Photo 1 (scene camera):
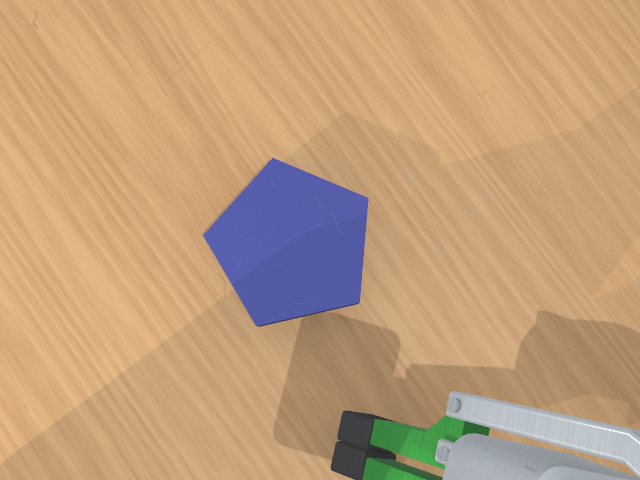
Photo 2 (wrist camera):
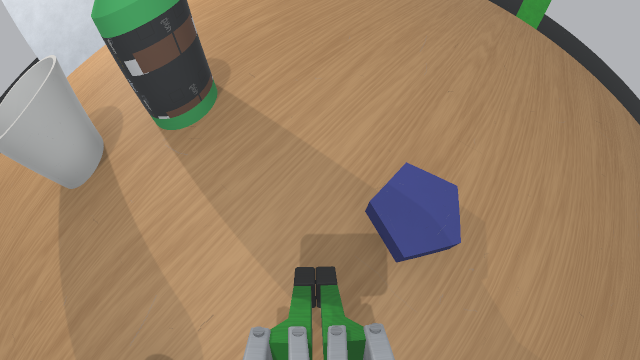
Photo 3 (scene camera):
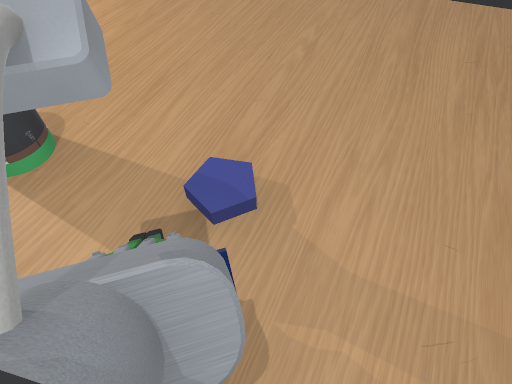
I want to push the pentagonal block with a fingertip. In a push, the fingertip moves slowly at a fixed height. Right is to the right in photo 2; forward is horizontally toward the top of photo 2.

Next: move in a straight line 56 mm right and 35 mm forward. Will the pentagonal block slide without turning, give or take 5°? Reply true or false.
true

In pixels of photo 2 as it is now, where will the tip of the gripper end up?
(409, 217)

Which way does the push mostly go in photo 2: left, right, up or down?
right

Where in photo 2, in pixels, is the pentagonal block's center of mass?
(417, 213)

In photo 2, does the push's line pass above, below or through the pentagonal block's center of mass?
Through it

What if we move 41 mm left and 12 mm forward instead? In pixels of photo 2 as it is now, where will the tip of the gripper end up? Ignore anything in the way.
(243, 254)
